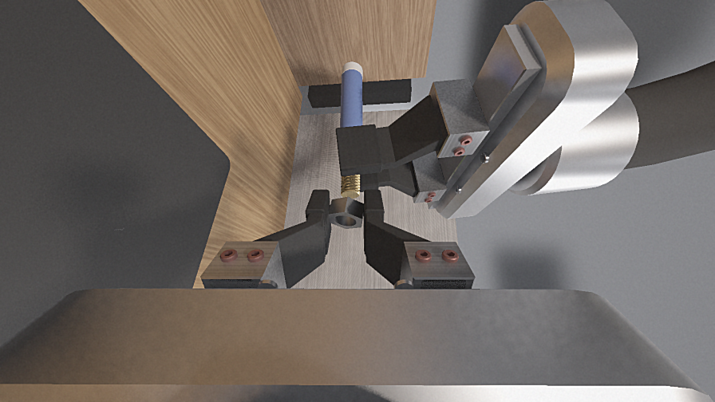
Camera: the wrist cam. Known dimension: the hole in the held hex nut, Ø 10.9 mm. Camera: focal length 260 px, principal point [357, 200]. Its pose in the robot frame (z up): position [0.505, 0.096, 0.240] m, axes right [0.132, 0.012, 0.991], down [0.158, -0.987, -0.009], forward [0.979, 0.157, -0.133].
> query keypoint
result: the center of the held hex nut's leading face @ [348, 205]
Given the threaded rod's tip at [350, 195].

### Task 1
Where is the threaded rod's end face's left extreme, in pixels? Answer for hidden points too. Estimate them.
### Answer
[340, 194]

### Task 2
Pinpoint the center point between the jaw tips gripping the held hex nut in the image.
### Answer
[347, 211]

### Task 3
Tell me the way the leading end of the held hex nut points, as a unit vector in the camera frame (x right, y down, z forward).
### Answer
[0.15, -0.85, 0.51]

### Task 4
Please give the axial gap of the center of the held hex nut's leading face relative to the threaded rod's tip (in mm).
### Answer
5.5 mm

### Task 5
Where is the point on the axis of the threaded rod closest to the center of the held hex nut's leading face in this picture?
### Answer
[350, 205]

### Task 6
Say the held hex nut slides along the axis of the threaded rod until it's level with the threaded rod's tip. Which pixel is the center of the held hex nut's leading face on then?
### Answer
[348, 195]

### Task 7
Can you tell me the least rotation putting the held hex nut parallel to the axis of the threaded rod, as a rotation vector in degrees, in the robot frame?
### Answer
[-7, 2, 9]

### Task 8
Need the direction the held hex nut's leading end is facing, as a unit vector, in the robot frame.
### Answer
[0.38, 0.92, 0.09]

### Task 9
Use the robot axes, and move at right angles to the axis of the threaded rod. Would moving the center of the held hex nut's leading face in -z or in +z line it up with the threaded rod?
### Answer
+z

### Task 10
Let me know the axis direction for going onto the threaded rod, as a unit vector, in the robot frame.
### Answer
[0.24, 0.97, -0.04]

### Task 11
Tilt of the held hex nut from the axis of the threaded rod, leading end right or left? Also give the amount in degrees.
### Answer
Right, 8.9 degrees

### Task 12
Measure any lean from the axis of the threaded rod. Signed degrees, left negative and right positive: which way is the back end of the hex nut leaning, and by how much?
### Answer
-8.9°

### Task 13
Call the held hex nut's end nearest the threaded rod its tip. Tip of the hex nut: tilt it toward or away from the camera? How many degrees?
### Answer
Toward, 7.6°

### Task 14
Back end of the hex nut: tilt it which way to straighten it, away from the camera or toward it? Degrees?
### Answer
Away from the camera, 7.6°
